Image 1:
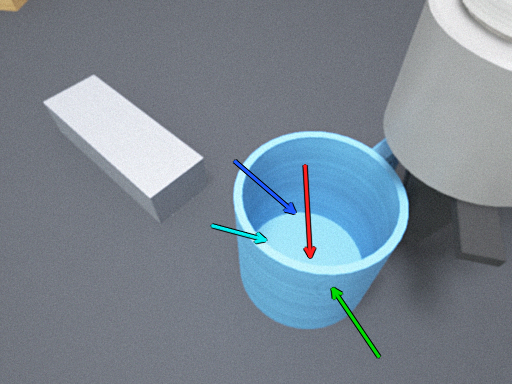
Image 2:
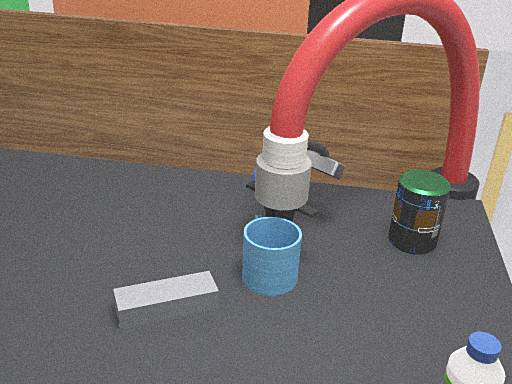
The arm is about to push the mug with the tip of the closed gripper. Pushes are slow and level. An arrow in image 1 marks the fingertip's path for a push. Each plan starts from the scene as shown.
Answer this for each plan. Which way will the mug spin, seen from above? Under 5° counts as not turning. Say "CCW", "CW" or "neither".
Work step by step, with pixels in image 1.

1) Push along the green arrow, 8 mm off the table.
Center of mass: [316, 233]
Path: [378, 356] to [333, 289]
Looking along the push, its line passes 1 mm left of the center of mass.
That leaves almost no lever to turn it.
Answer: neither

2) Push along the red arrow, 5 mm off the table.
Center of mass: [316, 233]
Path: [305, 165] to [310, 256]
The line of the push goes through the center of mass.
That leaves almost no lever to turn it.
Answer: neither
